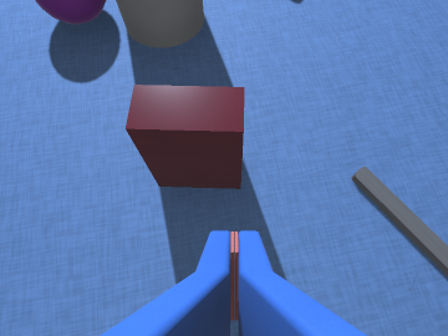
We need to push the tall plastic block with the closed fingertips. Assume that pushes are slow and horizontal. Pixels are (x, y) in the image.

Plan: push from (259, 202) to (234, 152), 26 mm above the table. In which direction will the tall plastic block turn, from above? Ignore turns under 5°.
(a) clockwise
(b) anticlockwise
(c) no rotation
b

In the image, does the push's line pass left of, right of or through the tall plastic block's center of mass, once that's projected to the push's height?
Right of it

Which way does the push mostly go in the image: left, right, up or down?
up
